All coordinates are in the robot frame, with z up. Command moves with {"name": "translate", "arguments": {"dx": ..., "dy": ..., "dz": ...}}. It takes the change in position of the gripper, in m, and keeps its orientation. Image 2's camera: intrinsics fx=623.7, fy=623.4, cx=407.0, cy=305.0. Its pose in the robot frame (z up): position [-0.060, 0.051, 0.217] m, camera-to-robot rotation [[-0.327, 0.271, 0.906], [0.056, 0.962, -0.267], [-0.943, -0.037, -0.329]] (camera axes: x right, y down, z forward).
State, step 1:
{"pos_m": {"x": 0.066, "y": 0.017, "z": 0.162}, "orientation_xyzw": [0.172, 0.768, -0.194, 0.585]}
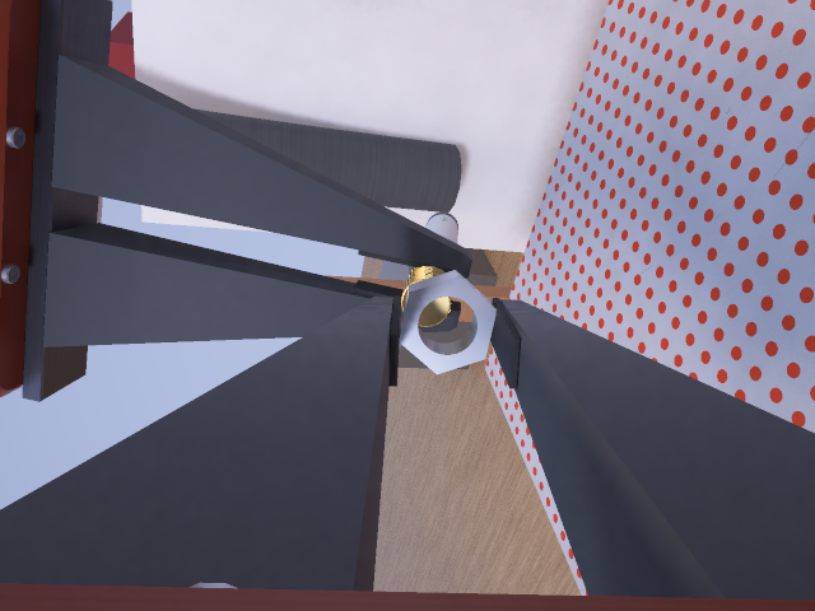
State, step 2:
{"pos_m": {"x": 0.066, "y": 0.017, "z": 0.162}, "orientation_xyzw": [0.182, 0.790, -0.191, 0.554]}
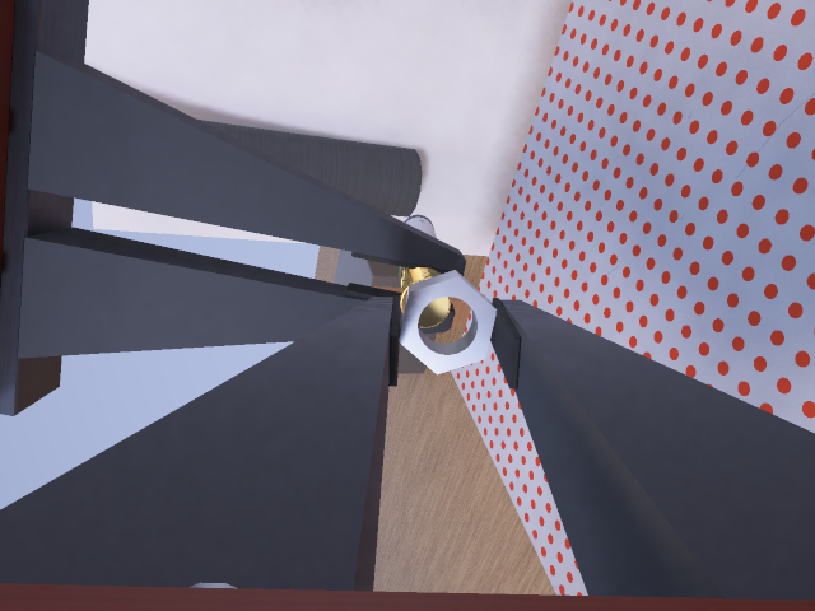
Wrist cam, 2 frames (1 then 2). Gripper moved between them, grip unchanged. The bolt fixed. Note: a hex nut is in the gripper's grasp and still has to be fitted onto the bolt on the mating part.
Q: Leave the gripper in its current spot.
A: {"name": "translate", "arguments": {"dx": 0.000, "dy": 0.000, "dz": 0.000}}
